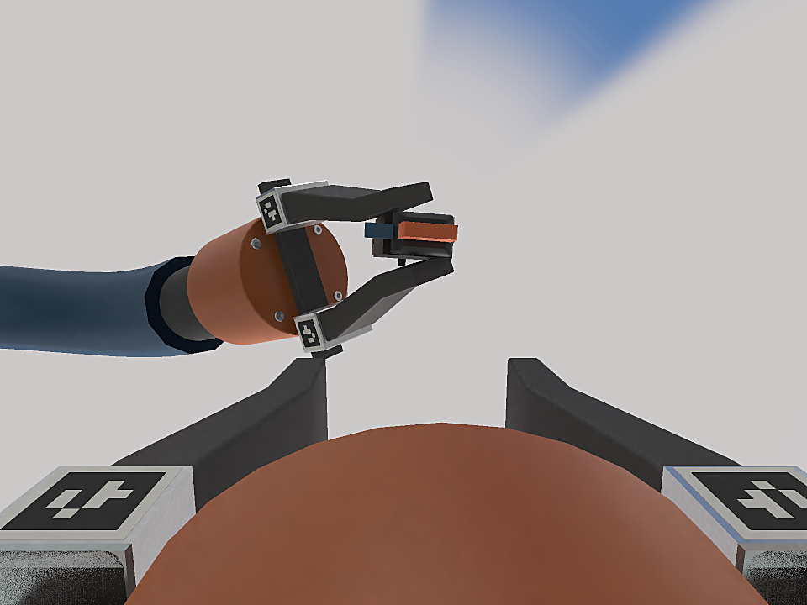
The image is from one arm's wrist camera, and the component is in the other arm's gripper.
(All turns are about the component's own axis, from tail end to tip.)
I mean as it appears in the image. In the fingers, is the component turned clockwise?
yes
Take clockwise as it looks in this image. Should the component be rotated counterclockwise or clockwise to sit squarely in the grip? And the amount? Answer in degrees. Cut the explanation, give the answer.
counterclockwise, 20 degrees
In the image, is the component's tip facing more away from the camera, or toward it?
toward
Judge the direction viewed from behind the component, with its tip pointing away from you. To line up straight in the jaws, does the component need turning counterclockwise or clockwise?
clockwise
